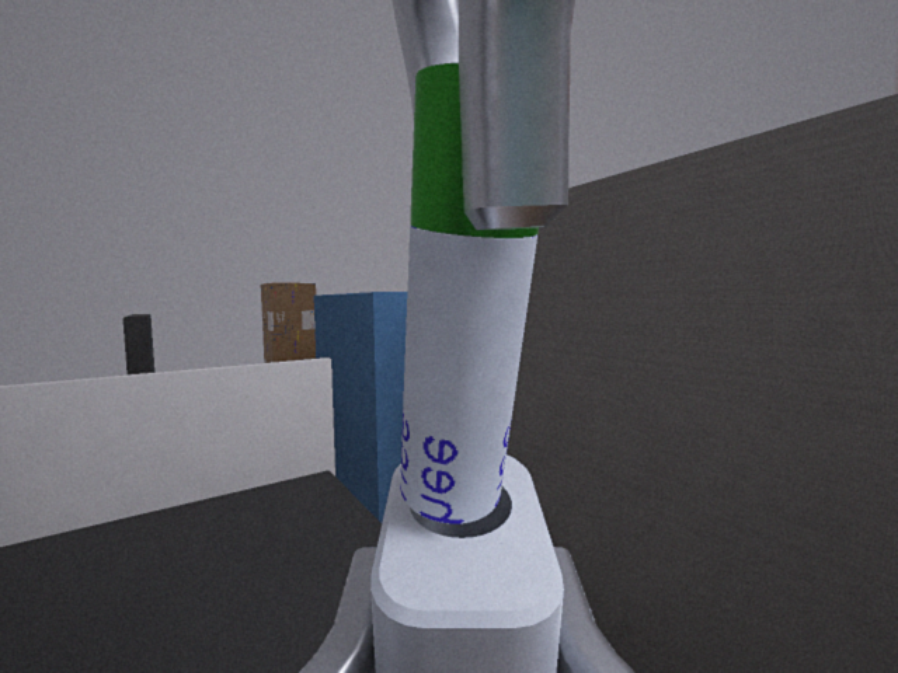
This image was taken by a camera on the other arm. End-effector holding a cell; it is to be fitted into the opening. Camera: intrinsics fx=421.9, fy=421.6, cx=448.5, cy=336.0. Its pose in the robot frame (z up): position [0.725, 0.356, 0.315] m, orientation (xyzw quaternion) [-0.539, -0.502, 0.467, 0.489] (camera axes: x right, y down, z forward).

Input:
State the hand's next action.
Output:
Swing the cell's tail end 4.2 degrees left and 5.1 degrees farther from the camera, pivoting on its leading end. Shift the cell 1.9 mm right. Then slide it straight in.
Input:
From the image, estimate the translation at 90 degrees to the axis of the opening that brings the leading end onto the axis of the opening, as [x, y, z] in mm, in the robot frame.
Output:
[-0.3, 1.9, 0.0]
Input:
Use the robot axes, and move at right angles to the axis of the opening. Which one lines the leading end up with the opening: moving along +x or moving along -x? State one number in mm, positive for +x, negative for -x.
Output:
-0.3
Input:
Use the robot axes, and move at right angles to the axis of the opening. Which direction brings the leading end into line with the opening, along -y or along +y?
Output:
+y
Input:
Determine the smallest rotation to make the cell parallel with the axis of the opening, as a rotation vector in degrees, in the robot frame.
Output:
[4, -5, -1]
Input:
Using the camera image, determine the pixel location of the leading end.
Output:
(450, 487)
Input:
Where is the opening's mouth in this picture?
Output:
(460, 500)
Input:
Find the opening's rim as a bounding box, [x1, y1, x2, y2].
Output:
[409, 471, 512, 537]
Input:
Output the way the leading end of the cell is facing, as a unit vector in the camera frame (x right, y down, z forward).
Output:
[-0.07, 0.93, 0.35]
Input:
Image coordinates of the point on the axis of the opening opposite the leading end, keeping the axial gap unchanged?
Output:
(460, 485)
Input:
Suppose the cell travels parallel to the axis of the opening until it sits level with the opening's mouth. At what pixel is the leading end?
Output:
(450, 502)
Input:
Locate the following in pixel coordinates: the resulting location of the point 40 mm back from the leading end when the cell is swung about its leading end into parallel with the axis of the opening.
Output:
(450, 266)
